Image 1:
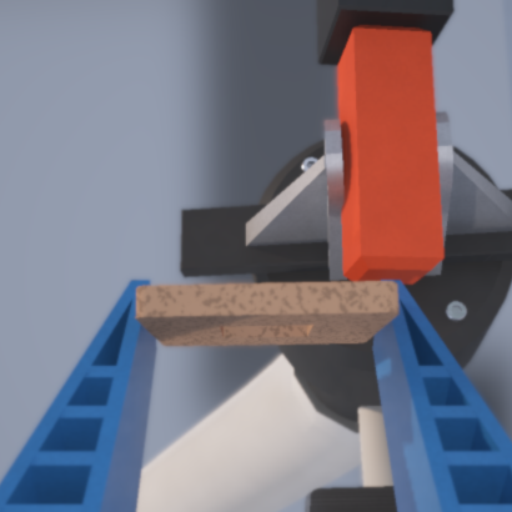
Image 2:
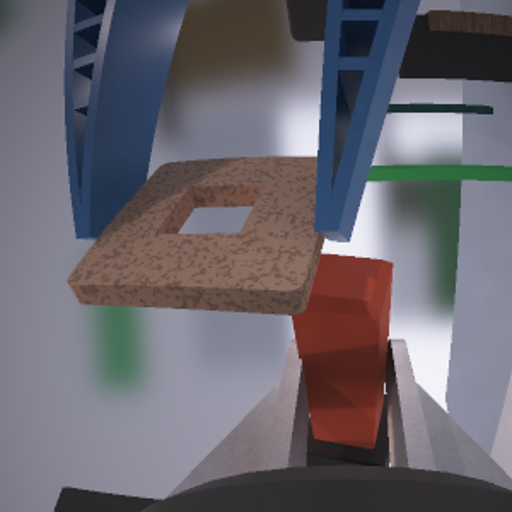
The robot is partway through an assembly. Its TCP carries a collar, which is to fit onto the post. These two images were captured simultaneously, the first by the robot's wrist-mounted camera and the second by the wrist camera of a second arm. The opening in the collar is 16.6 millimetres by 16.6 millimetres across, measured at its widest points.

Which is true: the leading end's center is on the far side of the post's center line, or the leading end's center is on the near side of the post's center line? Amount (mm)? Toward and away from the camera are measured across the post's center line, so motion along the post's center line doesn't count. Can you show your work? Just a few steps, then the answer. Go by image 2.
Image 2: leading end at [217, 229], post at [344, 275]
Image 1: leading end at [265, 304], post at [391, 276]
Let g be the gap along the axis, d the offset away from image 2's camera, and s the offset to the right in image 2
s ≈ -22.1 mm
In image 2 it looks 10.4 mm out along the axis: 0.78 g + 0.62 d + 0.12 s = 10.4
In image 1 it looks 4.3 mm out along the axis: 0.97 g - 0.23 d - 0.04 s = 4.3
Solving: g = 6.6 mm, d = 12.8 mm
Answer: far side, 12.8 mm
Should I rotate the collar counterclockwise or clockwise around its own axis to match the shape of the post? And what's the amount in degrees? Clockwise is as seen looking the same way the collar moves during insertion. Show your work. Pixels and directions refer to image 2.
Across its leading end, its midline runs from [126, 232] to [327, 232]
Matched to the post, that would run from [131, 226] to [324, 238]
So it's rolled about 6° counterclockwise
Answer: clockwise, 6°
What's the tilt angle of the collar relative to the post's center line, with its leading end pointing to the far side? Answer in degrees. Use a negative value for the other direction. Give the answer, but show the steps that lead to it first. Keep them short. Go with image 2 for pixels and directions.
Leading end at [217, 229]
10 mm back along its center line: [206, 185]
If it were straight, that would be at [205, 184]
The difference has a component of 0.9 px to the near side
At about 2.33 px/mm, that's 0.9 / 2.33 = 0.4 mm
Its rear end leans asin(0.4 / 10) = 2° that way, so its leading end points to the far side
Answer: 2
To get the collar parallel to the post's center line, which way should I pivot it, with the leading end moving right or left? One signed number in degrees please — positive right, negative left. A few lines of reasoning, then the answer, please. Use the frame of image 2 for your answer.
Leading end at [217, 229]
10 mm back along its center line: [206, 185]
If it were straight, that would be at [205, 184]
The difference has a component of 0.3 px right
At about 5.48 px/mm, that's 0.3 / 5.48 = 0.1 mm
Its rear end leans asin(0.1 / 10) = 1° that way, so its leading end points left
Answer: 1
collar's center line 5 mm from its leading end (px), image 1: [265, 330]
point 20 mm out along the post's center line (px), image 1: [396, 378]
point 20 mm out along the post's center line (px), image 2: [339, 175]
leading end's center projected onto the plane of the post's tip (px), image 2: [224, 256]
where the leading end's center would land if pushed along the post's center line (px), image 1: [265, 271]
